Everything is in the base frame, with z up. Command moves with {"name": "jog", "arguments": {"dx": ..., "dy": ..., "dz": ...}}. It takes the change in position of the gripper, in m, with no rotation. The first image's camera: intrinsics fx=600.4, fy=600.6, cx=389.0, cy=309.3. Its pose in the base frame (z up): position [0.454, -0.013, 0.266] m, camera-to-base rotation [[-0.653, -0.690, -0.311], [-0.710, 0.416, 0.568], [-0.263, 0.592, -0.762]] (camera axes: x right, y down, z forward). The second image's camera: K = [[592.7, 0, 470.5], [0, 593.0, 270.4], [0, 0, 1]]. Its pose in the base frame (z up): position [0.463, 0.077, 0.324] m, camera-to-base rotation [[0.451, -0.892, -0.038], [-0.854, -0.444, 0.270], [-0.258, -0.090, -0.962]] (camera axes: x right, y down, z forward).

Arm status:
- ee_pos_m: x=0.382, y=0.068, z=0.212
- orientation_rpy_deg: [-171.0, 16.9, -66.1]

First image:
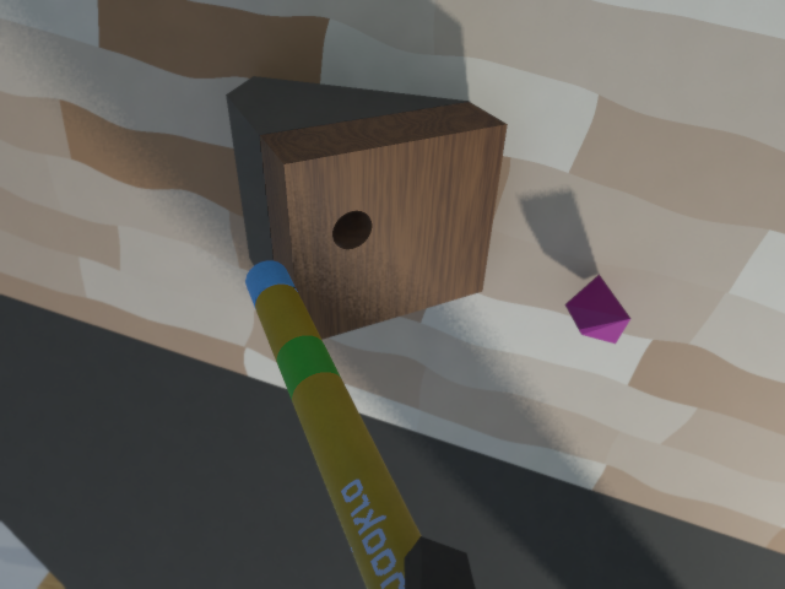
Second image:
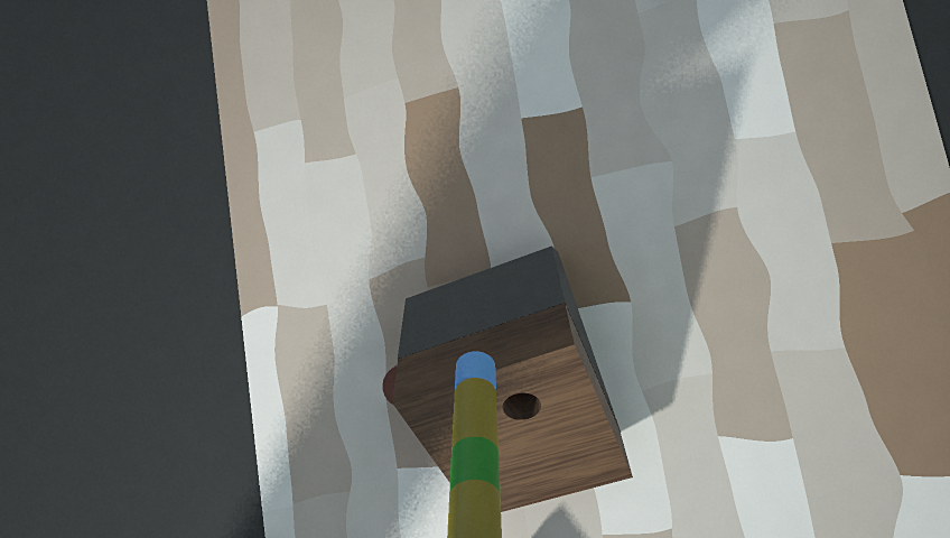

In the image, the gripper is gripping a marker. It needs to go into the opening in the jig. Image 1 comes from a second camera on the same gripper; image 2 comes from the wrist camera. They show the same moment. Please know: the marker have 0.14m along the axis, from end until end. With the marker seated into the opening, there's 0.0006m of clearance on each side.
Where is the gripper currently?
x=0.382, y=0.068, z=0.212

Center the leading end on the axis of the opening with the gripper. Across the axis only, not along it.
{"name": "jog", "arguments": {"dx": -0.013, "dy": -0.021, "dz": -0.022}}
